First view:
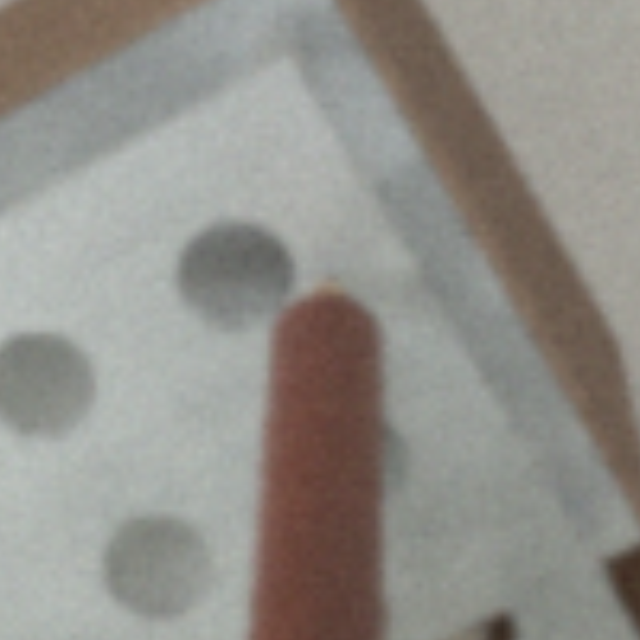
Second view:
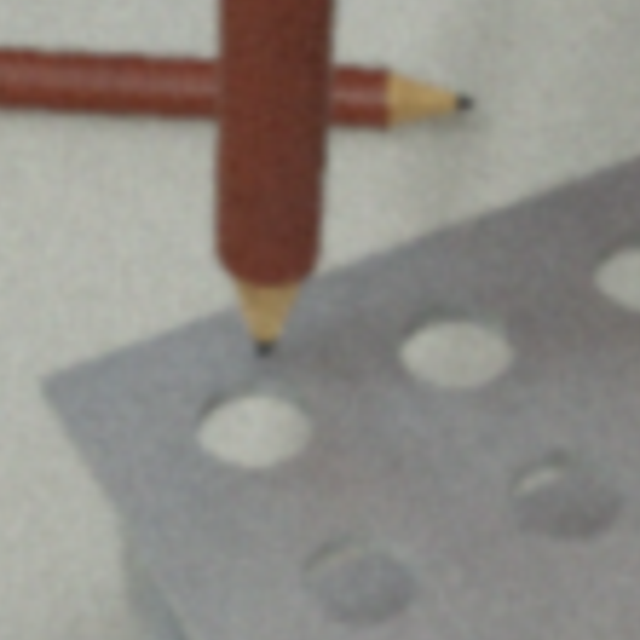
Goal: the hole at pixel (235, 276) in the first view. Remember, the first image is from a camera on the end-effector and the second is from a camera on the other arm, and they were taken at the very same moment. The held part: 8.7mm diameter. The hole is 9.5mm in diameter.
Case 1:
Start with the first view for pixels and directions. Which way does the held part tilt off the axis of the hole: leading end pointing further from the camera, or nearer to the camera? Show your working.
Leading end at [329, 280]
50 mm back along its center line: [317, 597]
If it were straight, that would be at [318, 540]
The difference has a component of 57.0 px further from the camera
At about 14.23 px/mm, that's 57.0 / 14.23 = 4.0 mm
Its tail end leans asin(4.0 / 50) = 5° that way, so its leading end points nearer to the camera
Answer: Nearer
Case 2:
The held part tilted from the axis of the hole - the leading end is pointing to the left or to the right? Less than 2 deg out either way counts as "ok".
ok
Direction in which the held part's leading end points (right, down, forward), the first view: [-0.04, -0.54, 0.84]
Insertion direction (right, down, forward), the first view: [-0.05, -0.47, 0.88]
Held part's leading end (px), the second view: [263, 354]
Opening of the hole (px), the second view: [254, 422]
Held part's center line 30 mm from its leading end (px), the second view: [274, 68]
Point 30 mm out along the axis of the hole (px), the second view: [231, 137]
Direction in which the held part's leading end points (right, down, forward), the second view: [-0.10, 0.55, 0.83]
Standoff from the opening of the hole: 0.2 mm
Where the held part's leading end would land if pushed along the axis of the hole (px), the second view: [263, 356]
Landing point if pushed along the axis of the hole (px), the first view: [329, 279]
